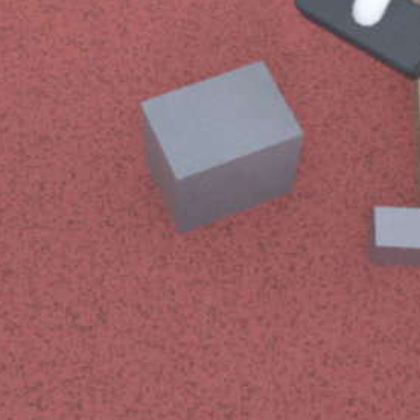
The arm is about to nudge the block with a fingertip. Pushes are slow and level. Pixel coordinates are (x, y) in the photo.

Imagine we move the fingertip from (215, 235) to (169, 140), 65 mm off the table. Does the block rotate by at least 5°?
Yes
